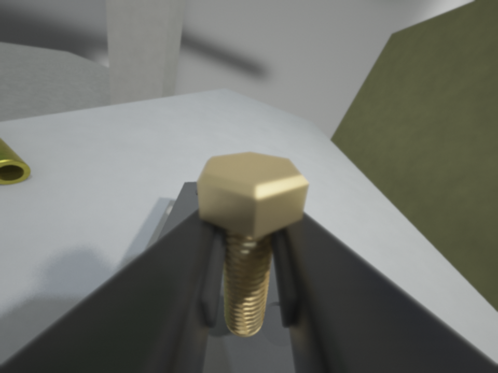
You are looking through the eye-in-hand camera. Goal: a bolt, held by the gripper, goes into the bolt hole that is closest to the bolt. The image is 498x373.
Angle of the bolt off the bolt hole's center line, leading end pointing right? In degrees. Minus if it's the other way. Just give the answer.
-3
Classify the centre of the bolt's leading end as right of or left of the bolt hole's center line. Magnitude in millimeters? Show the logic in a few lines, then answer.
Leading end at (244, 315), bolt hole at (279, 322)
Gap along the axis ≈ 7.4 mm
Pushed straight in, it lands at (244, 323)
Its miss has a component of 34.5 px left
Scale that way ≈ 2.38 px/mm
Offset = 34.5 / 2.38 = 14.5 mm
Answer: left, 14.5 mm
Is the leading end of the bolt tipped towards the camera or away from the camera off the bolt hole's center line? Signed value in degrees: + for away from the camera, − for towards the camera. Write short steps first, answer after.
Leading end at (244, 315)
50 mm back along its center line: (249, 210)
If it were straight, that would be at (237, 225)
The difference has a component of 16.2 px away from the camera
At about 2.56 px/mm, that's 16.2 / 2.56 = 6.3 mm
Its back end leans asin(6.3 / 50) = 7° that way, so its leading end points towards the camera
Answer: -7
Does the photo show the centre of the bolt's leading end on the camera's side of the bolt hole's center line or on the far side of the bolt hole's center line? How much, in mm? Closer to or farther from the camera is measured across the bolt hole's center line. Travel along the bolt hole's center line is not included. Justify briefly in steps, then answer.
Leading end at (244, 315), bolt hole at (279, 322)
Gap along the axis ≈ 7.4 mm
Pushed straight in, it lands at (244, 323)
Its miss has a component of 5.6 px towards the camera
Scale that way ≈ 2.72 px/mm
Offset = 5.6 / 2.72 = 2.1 mm
Answer: camera's side, 2.1 mm
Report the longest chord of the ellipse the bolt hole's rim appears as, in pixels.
46 px
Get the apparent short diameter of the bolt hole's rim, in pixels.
38 px
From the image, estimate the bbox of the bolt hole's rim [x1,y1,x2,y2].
[260, 301, 299, 346]
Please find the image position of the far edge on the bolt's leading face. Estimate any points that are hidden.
(246, 298)
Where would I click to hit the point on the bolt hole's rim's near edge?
(280, 346)
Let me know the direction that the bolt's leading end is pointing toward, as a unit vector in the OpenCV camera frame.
[-0.04, 0.90, 0.43]
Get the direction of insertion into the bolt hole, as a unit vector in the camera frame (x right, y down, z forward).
[0.02, 0.84, 0.54]
